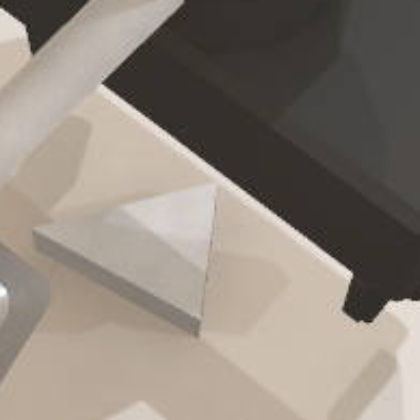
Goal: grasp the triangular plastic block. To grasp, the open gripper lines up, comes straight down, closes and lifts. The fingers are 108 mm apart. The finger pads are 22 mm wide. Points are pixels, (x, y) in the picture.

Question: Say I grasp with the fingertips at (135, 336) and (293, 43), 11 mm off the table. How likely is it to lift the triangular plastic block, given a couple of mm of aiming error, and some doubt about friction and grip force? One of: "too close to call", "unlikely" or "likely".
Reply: likely
